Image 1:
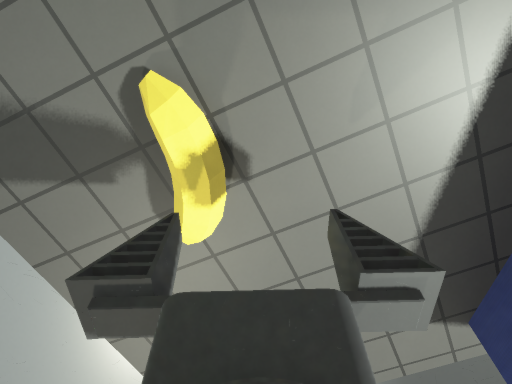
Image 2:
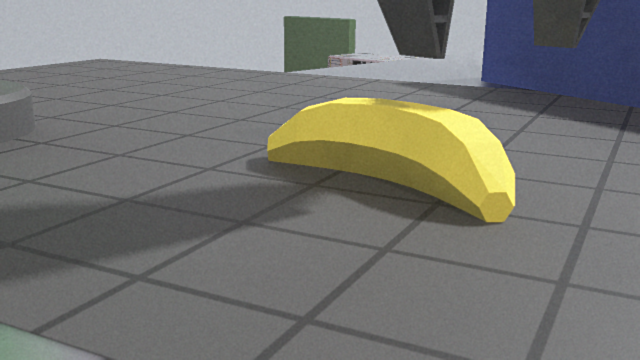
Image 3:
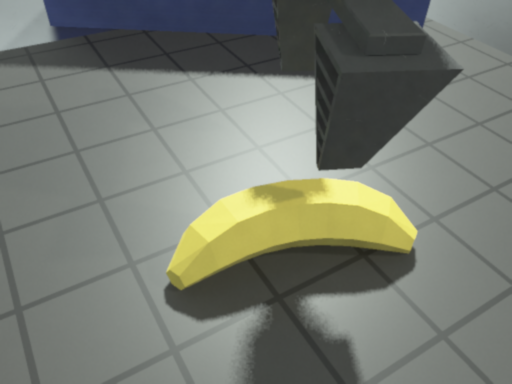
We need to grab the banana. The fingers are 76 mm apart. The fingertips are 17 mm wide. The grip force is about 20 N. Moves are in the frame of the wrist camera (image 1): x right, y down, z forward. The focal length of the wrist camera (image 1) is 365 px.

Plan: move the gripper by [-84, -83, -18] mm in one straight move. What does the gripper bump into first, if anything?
Nothing

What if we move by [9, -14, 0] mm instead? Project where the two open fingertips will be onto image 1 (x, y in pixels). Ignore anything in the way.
[199, 198] and [346, 195]

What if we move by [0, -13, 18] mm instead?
[187, 200] and [322, 197]

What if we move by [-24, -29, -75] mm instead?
[52, 154] and [299, 149]

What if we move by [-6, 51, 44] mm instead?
[186, 300] and [305, 297]

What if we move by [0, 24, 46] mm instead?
[195, 257] and [314, 254]
